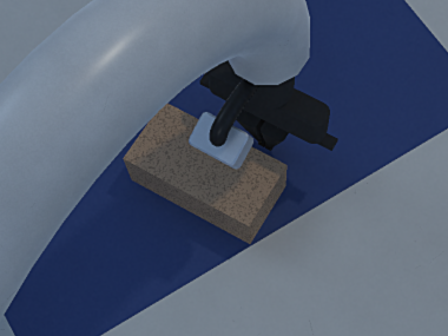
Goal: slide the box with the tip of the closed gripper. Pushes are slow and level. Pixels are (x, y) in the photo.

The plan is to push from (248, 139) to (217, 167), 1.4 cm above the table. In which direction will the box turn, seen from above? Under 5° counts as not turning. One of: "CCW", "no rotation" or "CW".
no rotation
